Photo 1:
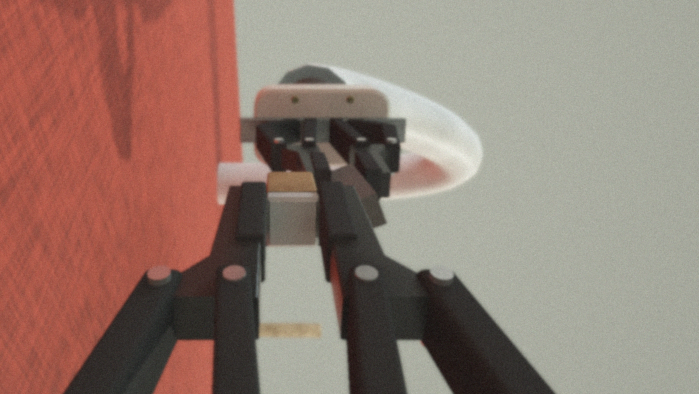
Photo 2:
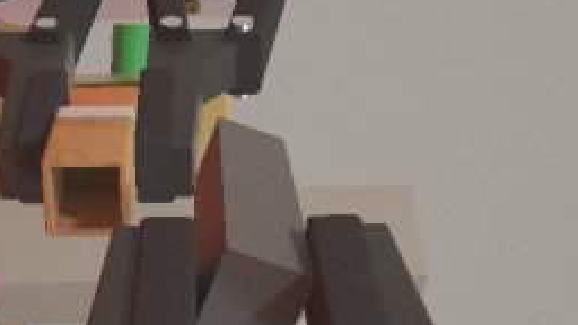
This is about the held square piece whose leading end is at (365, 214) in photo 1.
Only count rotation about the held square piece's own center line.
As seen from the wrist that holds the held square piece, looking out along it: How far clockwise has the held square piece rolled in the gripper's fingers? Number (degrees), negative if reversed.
21

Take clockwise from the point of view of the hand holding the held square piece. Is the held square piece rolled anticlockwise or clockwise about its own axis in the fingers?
clockwise

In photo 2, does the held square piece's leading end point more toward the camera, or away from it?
away

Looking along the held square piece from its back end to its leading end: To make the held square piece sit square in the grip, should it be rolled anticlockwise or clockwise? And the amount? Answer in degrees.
anticlockwise, 21°
